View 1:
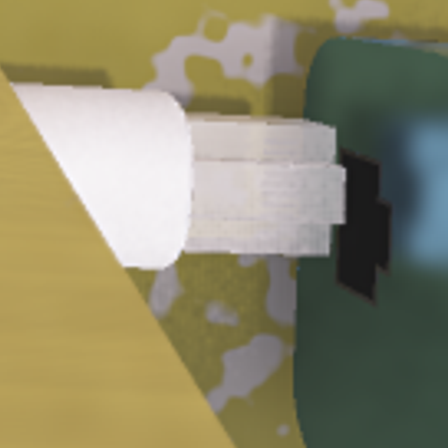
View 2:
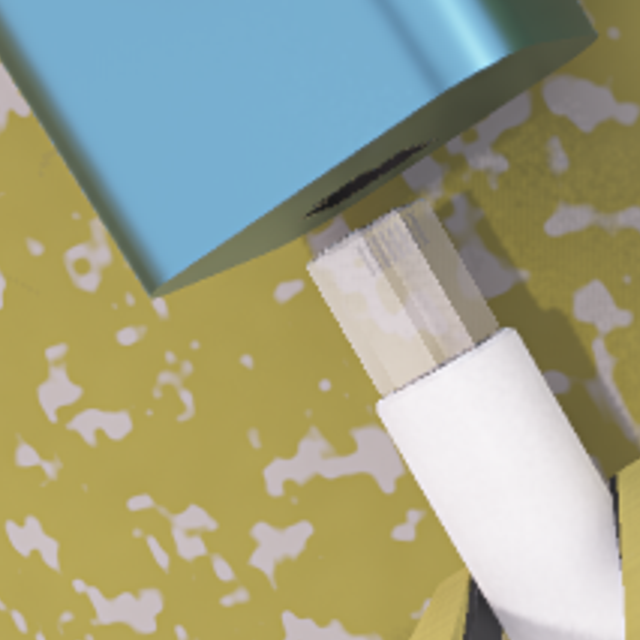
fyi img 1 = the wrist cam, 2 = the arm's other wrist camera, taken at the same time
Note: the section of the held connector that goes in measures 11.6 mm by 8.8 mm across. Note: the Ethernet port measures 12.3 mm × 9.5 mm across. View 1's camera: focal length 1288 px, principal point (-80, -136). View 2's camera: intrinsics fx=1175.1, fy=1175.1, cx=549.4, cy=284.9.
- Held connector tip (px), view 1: (317, 185)
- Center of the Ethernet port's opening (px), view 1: (358, 224)
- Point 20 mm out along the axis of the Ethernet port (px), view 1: (153, 218)
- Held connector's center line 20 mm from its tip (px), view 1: (115, 176)
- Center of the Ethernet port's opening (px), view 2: (367, 179)
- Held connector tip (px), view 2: (365, 230)
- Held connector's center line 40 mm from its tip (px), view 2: (570, 584)
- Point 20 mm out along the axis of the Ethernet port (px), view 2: (477, 357)
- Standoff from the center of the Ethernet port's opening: 4 mm
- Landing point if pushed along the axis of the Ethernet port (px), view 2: (343, 195)
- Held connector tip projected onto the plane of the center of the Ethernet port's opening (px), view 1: (356, 186)
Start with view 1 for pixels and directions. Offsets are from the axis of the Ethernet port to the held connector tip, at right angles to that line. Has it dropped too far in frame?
No
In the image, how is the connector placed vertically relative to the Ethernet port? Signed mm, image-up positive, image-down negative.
+3 mm
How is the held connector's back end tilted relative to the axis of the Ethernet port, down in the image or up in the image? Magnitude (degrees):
0 degrees
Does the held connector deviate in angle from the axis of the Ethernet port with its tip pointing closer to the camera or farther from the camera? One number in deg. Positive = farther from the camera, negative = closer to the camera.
+2
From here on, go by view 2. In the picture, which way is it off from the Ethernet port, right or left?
left
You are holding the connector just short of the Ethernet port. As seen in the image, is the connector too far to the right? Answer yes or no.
No
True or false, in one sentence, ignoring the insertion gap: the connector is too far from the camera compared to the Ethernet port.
True, it is too far from the camera.
